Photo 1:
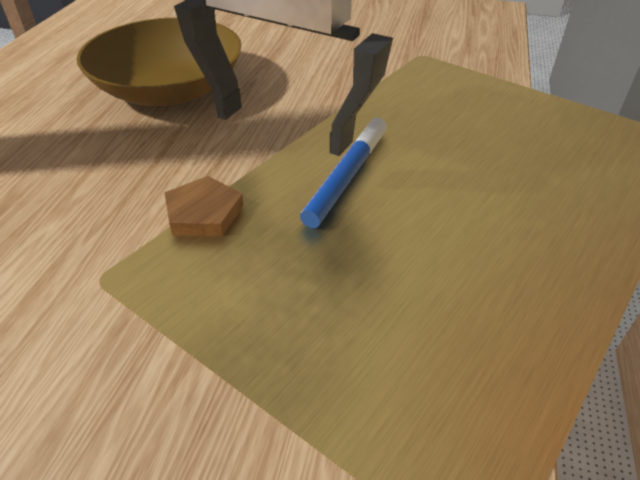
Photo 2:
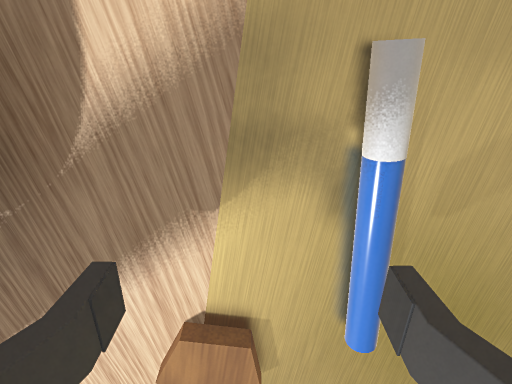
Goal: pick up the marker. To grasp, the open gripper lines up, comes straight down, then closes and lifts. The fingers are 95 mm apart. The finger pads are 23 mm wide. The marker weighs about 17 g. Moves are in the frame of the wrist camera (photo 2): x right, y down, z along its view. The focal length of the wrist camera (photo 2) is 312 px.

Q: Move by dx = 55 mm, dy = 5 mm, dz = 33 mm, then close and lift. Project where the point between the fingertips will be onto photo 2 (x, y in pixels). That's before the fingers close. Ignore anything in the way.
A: [369, 277]

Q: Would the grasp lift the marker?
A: Yes.

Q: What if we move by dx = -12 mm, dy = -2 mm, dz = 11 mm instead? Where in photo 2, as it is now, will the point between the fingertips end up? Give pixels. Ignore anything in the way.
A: [222, 273]

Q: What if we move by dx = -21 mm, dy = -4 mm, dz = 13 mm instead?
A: [200, 267]

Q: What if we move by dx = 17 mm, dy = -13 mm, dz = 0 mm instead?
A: [298, 253]

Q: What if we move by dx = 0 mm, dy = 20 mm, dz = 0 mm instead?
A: [252, 343]

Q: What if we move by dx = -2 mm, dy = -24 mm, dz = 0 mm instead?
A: [246, 224]

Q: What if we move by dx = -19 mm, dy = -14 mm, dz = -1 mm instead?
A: [198, 251]

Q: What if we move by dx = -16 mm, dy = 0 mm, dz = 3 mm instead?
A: [209, 286]
